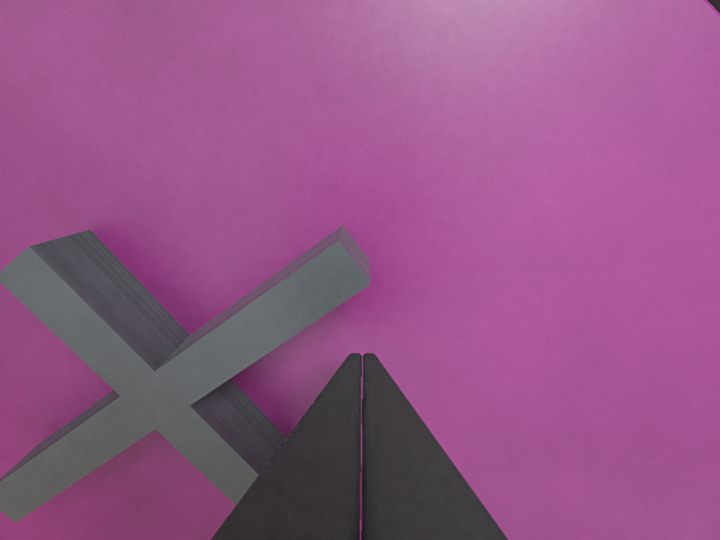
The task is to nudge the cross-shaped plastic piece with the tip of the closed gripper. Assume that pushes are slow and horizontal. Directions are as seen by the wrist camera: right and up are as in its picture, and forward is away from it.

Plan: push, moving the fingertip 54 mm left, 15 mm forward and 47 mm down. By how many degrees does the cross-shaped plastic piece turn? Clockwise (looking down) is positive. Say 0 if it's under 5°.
25
